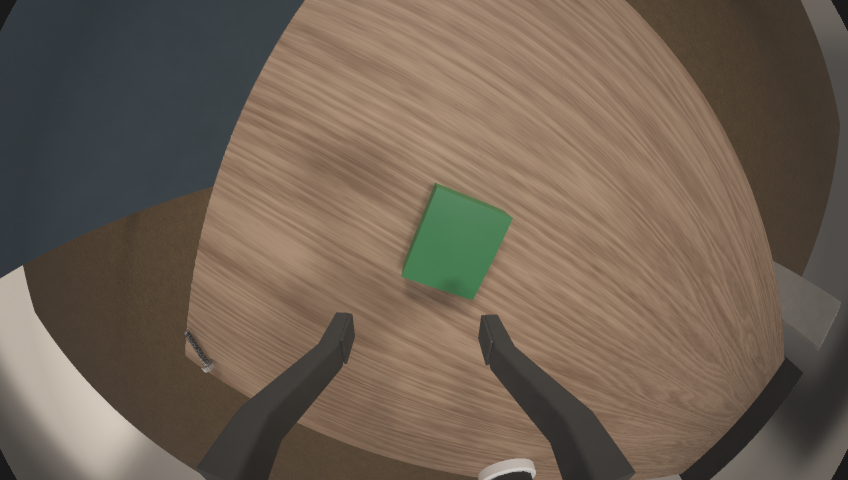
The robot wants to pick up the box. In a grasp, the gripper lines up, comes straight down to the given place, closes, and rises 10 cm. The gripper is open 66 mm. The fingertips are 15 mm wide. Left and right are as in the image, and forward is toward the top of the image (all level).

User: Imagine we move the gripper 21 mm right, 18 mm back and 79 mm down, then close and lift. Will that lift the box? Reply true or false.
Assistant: false
